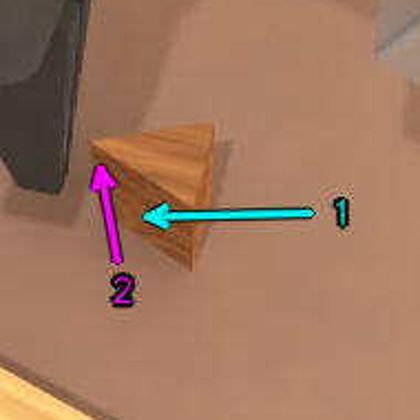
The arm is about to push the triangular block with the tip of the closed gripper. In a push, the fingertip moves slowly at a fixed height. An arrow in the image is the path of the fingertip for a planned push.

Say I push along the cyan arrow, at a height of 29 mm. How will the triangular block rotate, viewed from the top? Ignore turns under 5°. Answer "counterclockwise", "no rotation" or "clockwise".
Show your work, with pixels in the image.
The push goes from (310, 213) to (148, 216).
In the image, it goes mostly left.
The center of mass is at (166, 191). Projected to the push's height, it's at (166, 174).
The push's line passes below the center of mass.
Pushing left, below the center of mass, turns it clockwise.
Answer: clockwise
